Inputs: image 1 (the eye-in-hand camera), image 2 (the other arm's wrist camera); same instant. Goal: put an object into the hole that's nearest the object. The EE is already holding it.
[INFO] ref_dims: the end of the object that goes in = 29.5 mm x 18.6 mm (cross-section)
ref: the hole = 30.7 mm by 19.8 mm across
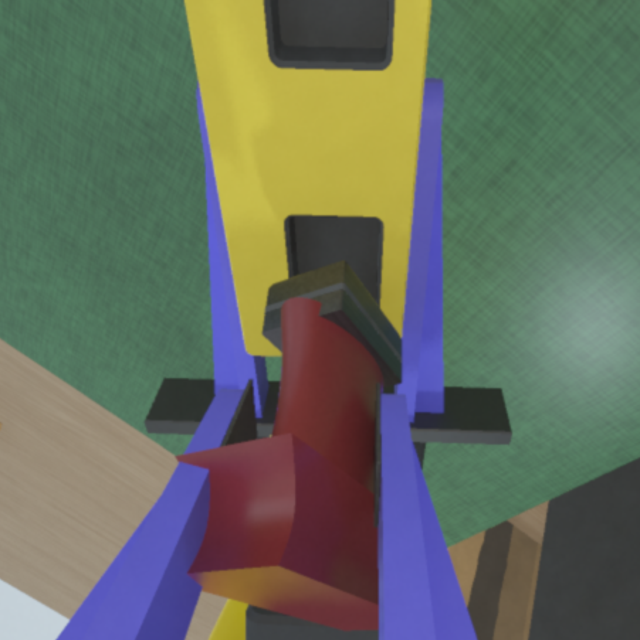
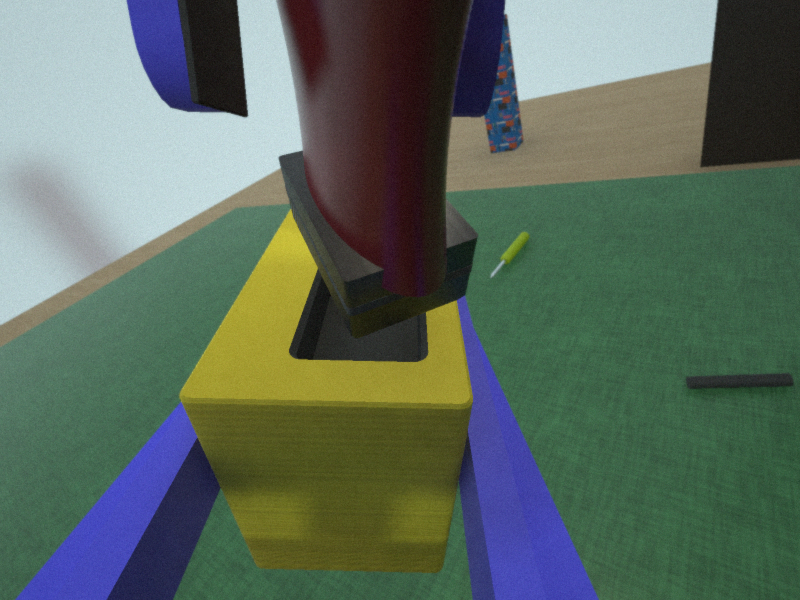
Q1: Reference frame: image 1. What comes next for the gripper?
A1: Swing the object's tail end 15° to the near side, pivoting on its leading end. Twist it 27° clockwise, as seen from its tail end. Move the object 1.7 mm left and 1.5 mm to the near side. Then guide it straight in.
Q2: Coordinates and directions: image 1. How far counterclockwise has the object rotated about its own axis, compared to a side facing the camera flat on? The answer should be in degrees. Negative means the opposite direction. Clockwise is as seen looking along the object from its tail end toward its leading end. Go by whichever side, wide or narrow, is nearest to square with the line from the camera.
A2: 31
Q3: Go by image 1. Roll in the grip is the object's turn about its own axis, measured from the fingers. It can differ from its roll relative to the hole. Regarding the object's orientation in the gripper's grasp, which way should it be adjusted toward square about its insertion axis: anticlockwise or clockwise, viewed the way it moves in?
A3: Clockwise
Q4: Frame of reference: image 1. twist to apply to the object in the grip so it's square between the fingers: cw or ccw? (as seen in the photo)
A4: cw
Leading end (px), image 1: (339, 311)
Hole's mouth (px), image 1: (334, 280)
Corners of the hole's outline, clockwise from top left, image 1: (287, 218), (379, 221), (375, 333), (297, 330)
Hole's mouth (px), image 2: (366, 298)
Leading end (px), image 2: (372, 257)
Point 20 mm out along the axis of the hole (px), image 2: (361, 194)
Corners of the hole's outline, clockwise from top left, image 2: (326, 256), (418, 258), (422, 357), (293, 354)
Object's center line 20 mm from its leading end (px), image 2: (365, 147)
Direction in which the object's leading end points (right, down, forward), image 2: [-0.01, 0.63, 0.77]
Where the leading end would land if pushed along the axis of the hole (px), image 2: (374, 303)
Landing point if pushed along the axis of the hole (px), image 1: (341, 286)
